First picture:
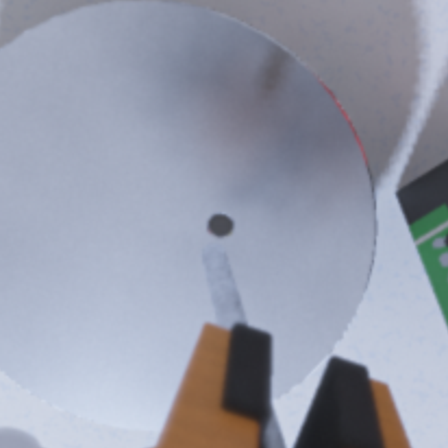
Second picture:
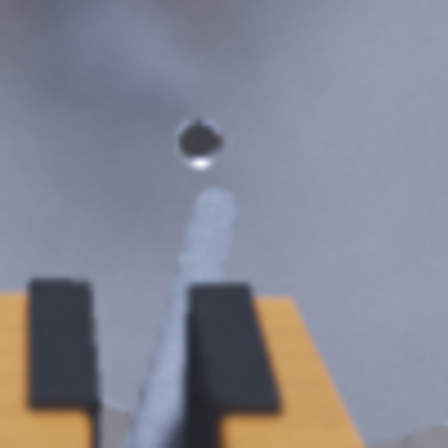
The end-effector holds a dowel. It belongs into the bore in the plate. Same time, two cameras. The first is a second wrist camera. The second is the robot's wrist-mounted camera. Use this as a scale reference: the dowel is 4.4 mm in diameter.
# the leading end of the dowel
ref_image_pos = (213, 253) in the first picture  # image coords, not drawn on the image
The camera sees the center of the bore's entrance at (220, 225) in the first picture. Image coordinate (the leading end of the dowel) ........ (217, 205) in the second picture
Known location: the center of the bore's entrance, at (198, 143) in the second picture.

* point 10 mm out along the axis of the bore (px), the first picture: (215, 244)
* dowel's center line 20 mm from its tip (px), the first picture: (228, 310)
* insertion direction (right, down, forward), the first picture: [0.02, -0.21, 0.98]
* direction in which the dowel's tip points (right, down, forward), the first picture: [-0.21, -0.27, 0.94]
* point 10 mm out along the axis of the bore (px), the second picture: (209, 175)
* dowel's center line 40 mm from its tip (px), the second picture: (166, 396)
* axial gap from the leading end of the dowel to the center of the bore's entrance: 16.2 mm
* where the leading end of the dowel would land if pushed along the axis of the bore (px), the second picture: (199, 150)
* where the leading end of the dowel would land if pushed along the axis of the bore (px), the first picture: (221, 221)
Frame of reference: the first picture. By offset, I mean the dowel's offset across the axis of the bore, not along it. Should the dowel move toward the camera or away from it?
away
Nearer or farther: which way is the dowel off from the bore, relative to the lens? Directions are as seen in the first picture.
Nearer
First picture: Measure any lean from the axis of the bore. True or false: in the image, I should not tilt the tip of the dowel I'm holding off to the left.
True
